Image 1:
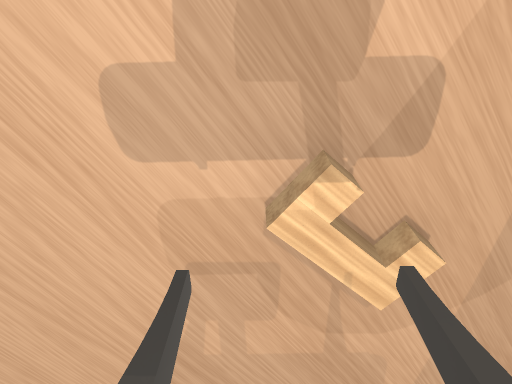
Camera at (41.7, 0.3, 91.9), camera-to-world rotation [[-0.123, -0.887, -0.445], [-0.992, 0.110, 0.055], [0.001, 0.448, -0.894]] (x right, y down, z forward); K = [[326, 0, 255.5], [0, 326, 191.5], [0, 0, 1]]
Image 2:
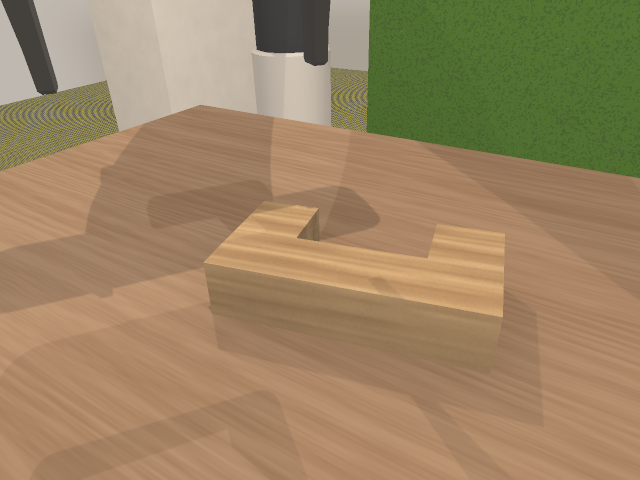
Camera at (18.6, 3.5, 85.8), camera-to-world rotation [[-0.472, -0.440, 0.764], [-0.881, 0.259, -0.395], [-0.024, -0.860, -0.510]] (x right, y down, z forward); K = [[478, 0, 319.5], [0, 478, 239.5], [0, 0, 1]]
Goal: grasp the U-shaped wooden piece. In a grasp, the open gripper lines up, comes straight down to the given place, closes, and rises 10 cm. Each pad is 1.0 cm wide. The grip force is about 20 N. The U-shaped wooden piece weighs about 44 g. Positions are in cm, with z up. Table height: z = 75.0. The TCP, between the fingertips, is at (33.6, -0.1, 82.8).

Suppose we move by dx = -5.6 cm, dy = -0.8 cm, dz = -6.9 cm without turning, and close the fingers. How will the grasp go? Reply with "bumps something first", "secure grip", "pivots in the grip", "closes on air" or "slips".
bumps something first

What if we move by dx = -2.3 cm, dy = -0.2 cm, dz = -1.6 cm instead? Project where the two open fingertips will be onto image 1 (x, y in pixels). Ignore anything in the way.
(212, 293) and (384, 290)
